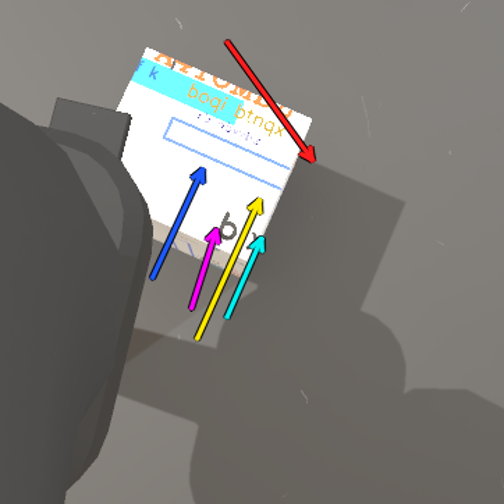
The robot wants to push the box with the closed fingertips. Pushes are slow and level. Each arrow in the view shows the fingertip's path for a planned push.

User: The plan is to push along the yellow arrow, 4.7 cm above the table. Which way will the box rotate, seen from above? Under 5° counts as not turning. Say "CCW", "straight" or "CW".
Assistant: CCW

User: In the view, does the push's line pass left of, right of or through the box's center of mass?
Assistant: Right of it

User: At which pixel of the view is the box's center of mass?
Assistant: [200, 174]

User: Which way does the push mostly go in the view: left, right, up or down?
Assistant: up

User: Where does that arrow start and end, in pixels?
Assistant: From [197, 338] to [259, 200]
